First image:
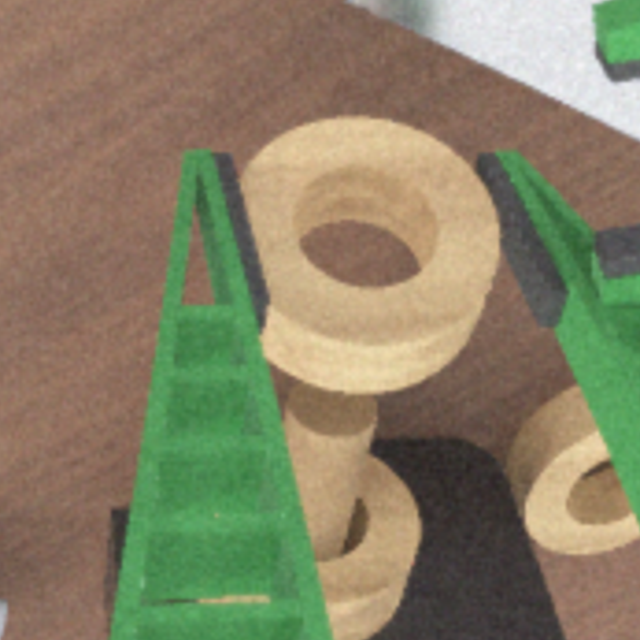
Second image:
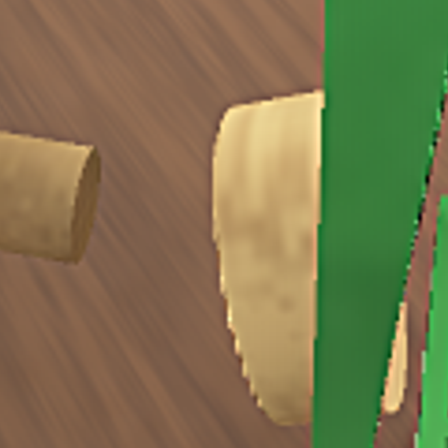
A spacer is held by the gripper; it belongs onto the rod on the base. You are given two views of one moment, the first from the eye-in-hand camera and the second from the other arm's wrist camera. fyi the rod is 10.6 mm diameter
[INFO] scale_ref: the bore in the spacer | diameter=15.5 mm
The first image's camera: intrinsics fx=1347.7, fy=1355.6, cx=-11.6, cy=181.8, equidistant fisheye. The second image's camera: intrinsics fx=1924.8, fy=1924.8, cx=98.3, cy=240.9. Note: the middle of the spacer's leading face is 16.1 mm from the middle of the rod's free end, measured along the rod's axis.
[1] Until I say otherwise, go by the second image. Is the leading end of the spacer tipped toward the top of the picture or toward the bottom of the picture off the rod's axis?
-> Down

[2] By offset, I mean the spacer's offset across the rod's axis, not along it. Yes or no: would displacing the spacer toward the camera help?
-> Yes

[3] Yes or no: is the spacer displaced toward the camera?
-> No

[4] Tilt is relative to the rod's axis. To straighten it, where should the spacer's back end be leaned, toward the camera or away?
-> It should be leaned away from the camera.

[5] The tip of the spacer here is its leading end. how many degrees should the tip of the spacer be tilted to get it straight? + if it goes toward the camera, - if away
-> +8.2°
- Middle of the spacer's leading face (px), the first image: [354, 278]
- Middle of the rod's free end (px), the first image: [333, 405]
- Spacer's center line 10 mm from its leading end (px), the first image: [366, 225]
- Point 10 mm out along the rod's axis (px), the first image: [347, 338]
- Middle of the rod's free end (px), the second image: [85, 206]
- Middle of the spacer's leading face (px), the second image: [258, 265]
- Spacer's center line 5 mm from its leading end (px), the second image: [313, 257]
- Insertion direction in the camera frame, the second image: [-0.97, -0.17, 0.19]
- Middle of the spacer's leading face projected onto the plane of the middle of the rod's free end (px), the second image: [84, 234]
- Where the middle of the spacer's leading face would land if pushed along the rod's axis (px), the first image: [331, 387]
